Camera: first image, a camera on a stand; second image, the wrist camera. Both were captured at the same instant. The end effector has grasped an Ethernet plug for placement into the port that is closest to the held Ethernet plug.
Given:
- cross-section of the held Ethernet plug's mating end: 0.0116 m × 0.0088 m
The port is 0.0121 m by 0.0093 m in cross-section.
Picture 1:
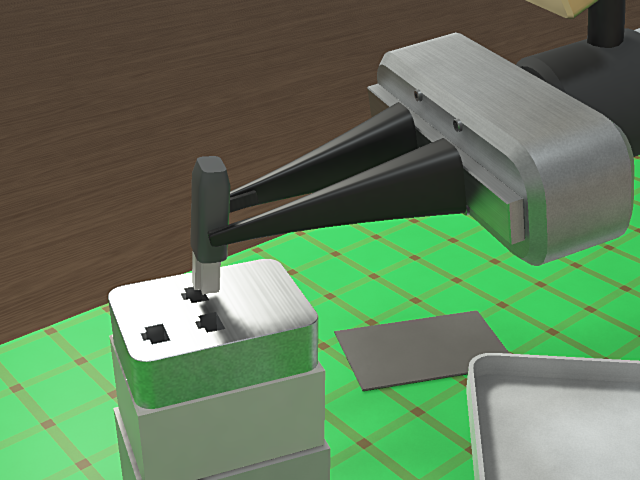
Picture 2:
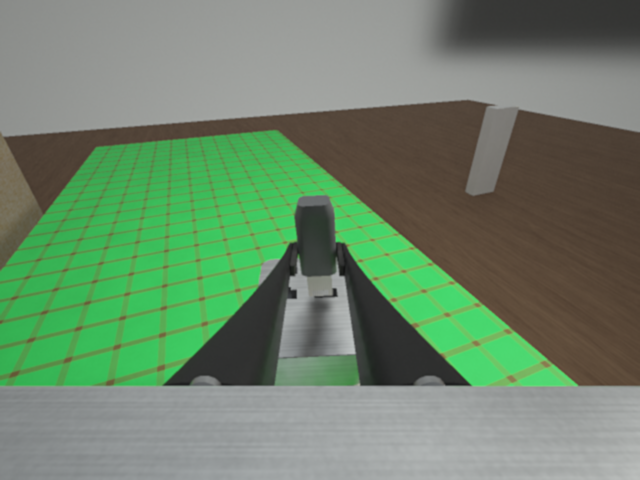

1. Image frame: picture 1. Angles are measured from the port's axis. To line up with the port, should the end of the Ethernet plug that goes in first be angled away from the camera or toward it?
toward
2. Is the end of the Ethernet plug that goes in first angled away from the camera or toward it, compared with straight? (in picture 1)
away
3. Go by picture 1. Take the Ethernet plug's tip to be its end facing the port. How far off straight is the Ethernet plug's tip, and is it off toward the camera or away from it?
2°, away from the camera
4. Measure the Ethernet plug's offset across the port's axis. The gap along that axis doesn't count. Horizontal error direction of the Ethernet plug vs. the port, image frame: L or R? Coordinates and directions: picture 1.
R
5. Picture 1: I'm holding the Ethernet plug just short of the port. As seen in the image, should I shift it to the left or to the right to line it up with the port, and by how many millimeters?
To the left, 4 mm
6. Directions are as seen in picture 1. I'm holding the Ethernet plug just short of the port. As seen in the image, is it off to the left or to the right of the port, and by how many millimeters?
To the right, 4 mm
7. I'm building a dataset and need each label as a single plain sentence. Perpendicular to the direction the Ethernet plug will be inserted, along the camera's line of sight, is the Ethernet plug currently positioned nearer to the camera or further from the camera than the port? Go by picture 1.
It is positioned nearer to the camera.
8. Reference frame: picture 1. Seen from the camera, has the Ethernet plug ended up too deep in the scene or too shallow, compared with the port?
Too shallow
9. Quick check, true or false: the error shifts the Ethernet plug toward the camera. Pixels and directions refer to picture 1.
True
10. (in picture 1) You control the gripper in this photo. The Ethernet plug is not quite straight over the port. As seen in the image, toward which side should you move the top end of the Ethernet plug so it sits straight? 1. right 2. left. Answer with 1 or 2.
2
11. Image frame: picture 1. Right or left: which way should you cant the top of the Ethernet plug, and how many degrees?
Left, 4 degrees
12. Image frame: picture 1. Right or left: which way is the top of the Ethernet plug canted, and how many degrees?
Right, 4 degrees
